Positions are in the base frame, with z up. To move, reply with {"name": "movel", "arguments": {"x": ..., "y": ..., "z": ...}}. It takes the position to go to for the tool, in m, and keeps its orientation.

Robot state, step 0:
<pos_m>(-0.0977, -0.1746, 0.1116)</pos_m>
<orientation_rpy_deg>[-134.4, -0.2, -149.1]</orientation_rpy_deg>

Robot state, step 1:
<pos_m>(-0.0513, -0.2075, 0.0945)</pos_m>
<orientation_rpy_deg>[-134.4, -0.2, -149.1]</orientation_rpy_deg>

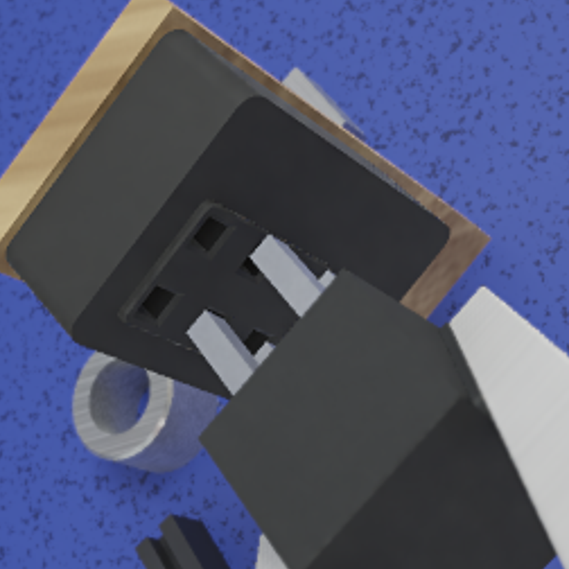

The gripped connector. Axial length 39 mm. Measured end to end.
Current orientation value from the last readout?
[-134.4, -0.2, -149.1]
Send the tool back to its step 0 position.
{"name": "movel", "arguments": {"x": -0.0977, "y": -0.1746, "z": 0.1116}}
